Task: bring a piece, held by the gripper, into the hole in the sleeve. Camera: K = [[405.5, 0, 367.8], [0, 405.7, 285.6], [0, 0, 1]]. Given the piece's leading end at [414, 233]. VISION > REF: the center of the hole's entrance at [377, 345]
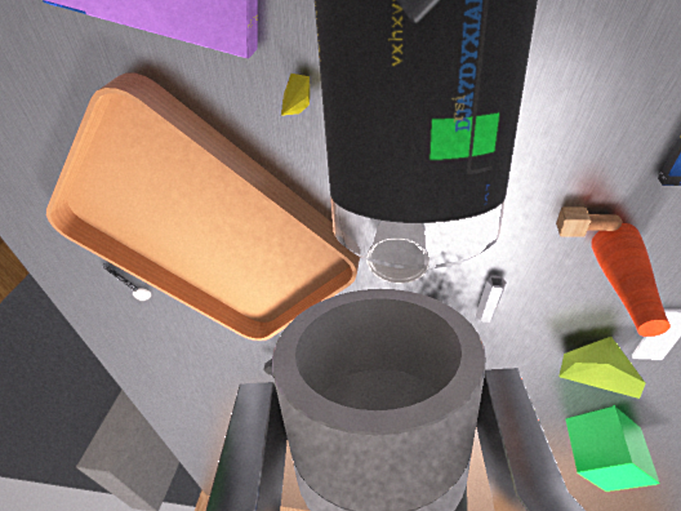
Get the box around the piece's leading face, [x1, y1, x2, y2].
[344, 207, 487, 268]
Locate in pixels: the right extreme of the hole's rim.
[460, 345]
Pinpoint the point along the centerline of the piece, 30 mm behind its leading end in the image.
[420, 64]
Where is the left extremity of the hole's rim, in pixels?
[297, 344]
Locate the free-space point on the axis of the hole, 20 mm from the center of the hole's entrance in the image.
[375, 275]
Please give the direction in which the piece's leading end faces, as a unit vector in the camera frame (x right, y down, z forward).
[0.03, 0.84, 0.54]
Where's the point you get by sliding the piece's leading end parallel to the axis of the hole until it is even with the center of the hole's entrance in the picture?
[411, 347]
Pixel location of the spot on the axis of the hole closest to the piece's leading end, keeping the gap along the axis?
[374, 232]
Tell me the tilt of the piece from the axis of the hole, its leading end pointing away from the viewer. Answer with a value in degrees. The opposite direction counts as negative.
0
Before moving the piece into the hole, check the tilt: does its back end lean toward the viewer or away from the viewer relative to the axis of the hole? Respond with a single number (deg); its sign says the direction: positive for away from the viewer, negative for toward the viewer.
0
